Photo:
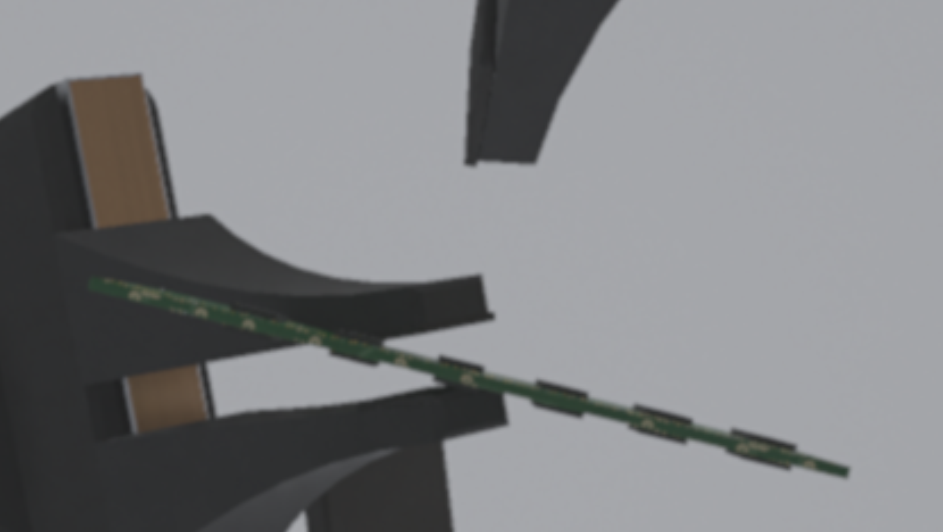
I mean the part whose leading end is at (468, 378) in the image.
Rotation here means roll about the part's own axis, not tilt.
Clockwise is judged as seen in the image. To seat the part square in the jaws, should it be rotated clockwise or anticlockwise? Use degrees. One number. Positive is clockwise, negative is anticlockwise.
-25
